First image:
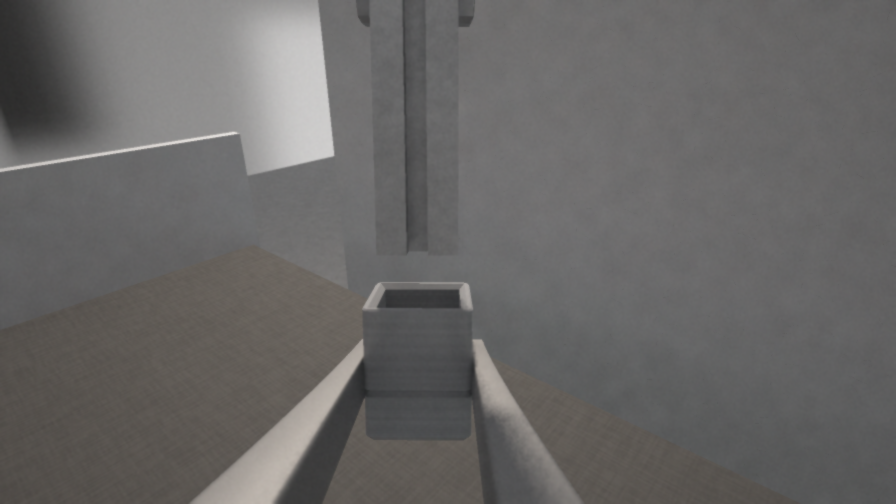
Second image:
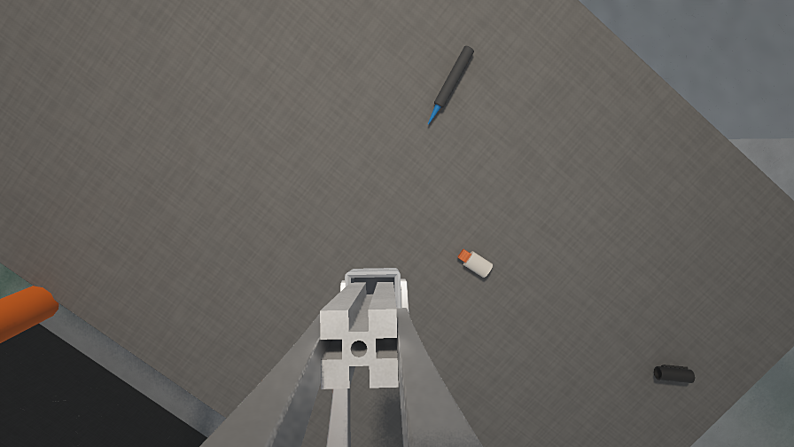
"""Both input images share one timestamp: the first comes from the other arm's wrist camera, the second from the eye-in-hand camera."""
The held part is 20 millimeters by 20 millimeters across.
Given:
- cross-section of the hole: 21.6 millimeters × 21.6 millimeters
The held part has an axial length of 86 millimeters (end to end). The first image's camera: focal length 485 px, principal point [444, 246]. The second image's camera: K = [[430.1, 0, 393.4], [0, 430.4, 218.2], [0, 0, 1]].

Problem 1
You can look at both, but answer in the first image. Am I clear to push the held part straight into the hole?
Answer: Yes. It's lined up and straight, so guide it straight in.
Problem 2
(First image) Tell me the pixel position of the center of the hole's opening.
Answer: [420, 294]
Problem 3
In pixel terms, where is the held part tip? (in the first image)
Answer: [419, 248]
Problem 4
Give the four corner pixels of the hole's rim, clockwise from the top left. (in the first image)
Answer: [385, 284], [459, 284], [461, 306], [374, 306]
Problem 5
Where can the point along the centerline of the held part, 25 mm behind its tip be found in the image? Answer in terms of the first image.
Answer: [418, 152]
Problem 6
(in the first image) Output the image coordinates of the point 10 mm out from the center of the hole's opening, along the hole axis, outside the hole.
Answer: [420, 258]
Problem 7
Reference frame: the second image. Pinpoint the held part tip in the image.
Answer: [372, 304]
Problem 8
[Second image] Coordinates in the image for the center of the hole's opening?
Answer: [373, 299]
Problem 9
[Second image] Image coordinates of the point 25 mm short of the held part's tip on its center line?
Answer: [369, 312]
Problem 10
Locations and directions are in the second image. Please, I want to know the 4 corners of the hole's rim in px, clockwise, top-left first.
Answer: [350, 278], [394, 277], [395, 321], [351, 322]
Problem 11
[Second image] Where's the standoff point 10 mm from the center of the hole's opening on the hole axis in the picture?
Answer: [372, 302]
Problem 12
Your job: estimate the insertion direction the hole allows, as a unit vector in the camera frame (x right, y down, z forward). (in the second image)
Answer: [-0.02, 0.06, 1.00]
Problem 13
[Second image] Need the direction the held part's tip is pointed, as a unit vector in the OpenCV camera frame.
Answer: [-0.01, 0.06, 1.00]
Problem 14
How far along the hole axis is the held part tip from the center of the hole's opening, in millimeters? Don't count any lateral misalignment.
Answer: 12.8 mm
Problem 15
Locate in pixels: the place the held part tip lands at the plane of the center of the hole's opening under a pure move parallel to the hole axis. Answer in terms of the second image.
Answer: [372, 300]
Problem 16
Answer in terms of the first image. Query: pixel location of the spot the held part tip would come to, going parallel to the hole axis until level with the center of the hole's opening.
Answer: [419, 295]
